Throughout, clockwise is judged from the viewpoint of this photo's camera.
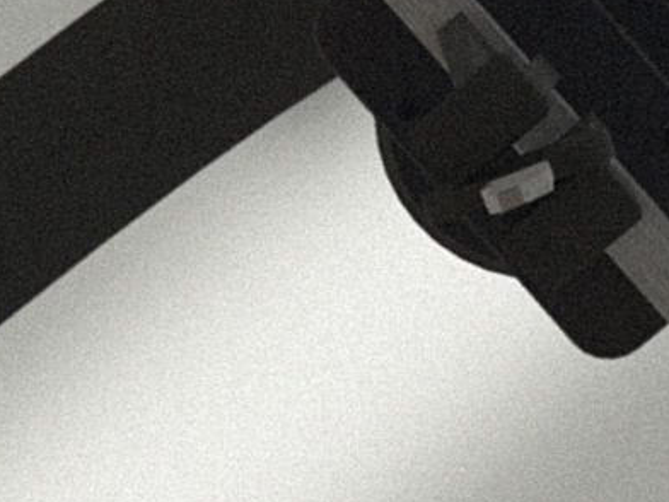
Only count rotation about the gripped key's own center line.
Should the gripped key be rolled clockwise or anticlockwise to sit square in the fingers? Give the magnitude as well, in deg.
anticlockwise, 19.8°

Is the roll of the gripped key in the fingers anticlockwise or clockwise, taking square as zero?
clockwise
